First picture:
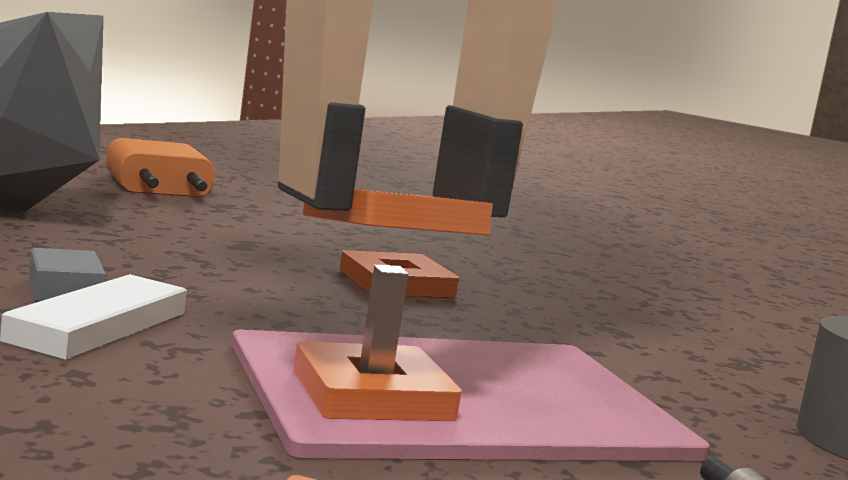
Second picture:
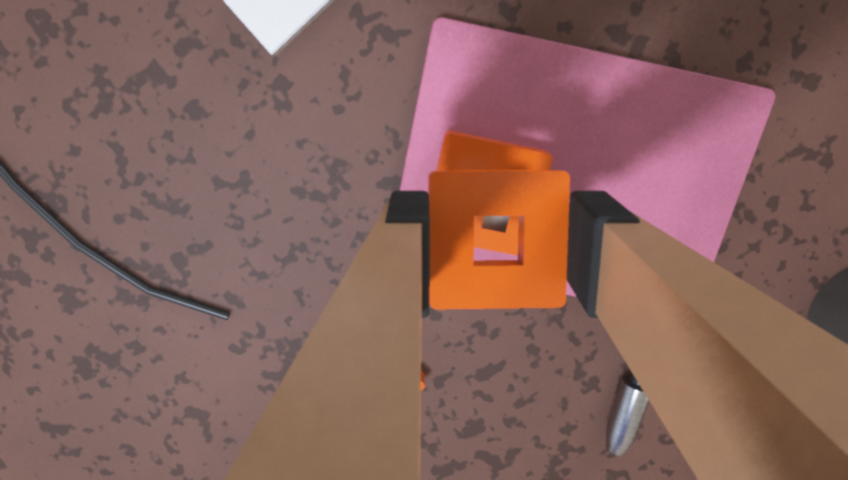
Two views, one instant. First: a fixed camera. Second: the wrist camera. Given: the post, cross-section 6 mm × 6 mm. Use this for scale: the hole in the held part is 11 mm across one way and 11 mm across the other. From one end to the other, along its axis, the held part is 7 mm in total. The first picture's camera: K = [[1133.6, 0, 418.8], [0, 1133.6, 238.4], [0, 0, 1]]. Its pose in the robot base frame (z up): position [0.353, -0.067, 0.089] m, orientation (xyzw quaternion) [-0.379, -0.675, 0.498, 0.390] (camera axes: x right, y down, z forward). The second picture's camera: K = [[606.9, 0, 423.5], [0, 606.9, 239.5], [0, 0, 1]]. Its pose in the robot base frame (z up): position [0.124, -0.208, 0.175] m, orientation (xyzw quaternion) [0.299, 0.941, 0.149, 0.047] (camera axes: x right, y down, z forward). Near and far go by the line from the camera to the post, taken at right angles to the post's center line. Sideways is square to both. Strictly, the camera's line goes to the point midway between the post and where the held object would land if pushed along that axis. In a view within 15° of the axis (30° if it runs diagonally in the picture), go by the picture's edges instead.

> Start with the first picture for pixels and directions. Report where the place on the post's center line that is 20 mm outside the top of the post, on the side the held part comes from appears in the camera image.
(404, 179)
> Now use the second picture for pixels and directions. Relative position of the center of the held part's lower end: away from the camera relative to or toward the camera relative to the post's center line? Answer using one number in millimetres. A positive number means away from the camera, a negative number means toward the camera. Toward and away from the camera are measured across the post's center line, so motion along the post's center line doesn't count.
+0.5
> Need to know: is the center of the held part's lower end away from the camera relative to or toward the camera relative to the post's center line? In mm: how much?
0.5 mm away
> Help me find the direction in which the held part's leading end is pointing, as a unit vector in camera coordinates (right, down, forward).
[-0.04, -0.15, 0.99]
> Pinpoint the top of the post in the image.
(496, 219)
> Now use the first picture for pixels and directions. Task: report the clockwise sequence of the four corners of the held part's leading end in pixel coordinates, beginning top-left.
(300, 214), (417, 224), (492, 235), (366, 225)
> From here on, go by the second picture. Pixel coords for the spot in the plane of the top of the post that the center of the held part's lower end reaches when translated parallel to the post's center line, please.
(489, 223)
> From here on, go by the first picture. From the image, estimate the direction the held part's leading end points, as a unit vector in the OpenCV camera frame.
[-0.10, 0.99, 0.04]
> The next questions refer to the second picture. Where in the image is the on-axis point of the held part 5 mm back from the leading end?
(497, 239)
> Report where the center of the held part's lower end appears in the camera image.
(494, 236)
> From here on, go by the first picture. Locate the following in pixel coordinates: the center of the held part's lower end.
(394, 225)
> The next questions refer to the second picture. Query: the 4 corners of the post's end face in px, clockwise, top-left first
(487, 205), (511, 209), (505, 233), (481, 228)
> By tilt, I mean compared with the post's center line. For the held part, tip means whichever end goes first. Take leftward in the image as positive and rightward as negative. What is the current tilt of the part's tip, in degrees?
6°
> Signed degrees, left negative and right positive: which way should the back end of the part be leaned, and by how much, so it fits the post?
-6°
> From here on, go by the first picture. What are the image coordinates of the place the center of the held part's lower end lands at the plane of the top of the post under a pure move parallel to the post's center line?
(387, 270)
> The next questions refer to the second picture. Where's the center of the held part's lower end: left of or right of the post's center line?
Left
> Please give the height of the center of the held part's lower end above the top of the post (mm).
10.1
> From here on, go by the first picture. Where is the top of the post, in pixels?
(391, 269)
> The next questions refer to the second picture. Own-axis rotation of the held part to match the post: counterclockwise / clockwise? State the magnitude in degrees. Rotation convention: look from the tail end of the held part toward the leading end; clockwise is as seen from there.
12 degrees clockwise
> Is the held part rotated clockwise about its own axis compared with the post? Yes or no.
No
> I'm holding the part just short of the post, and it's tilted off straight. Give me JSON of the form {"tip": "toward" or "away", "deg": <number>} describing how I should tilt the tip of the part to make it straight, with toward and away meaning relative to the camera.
{"tip": "toward", "deg": 8}
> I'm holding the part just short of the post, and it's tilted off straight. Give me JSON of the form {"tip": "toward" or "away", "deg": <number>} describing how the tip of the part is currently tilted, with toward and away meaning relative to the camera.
{"tip": "away", "deg": 8}
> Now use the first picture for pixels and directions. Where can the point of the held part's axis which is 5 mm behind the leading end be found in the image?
(396, 201)
